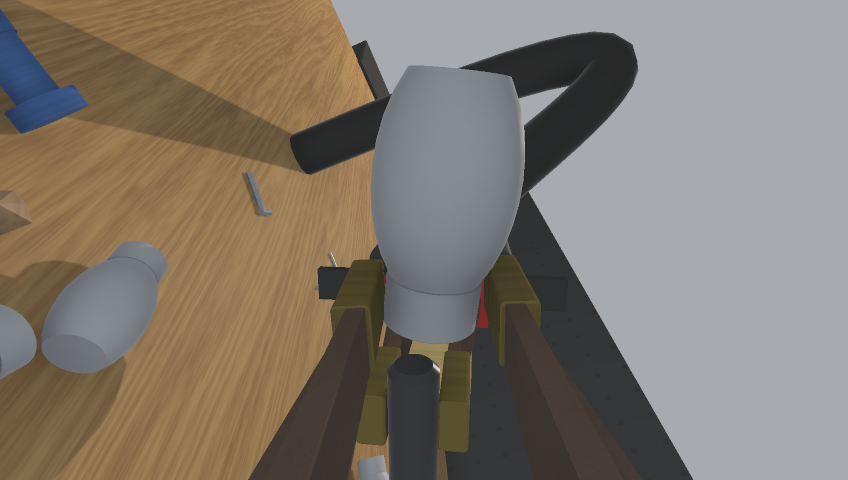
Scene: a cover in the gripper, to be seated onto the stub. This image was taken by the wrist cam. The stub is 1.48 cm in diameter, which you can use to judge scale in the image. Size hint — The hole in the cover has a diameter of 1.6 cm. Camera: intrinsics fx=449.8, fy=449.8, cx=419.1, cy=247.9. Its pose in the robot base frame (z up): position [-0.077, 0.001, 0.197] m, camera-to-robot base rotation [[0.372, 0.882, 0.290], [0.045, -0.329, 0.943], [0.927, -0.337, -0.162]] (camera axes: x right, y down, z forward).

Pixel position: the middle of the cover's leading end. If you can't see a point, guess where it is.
(428, 319)

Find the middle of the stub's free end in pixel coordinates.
(413, 364)

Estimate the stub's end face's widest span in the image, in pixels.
39 px

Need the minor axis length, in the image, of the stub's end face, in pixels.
22 px

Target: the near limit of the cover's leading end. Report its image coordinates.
(429, 344)

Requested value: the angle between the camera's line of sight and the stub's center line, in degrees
57°

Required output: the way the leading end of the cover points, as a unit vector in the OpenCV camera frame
[-0.10, 0.94, 0.32]

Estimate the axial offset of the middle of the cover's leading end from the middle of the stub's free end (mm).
11.5 mm

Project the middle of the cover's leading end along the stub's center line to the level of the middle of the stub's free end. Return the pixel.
(428, 355)

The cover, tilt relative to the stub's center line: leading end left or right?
left

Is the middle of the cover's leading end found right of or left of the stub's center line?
right

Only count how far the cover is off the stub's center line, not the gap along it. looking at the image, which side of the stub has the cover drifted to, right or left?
right

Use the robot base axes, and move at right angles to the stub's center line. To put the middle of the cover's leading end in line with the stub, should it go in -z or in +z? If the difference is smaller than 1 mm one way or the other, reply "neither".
-z

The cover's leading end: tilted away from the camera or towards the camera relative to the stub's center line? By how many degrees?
0°

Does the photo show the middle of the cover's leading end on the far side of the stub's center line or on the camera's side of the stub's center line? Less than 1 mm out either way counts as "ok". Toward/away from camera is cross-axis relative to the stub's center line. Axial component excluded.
far side

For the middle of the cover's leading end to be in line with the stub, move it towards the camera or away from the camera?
towards

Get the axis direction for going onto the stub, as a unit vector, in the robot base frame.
[0.93, -0.01, -0.38]

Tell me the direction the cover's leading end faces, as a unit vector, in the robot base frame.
[0.88, -0.01, -0.47]
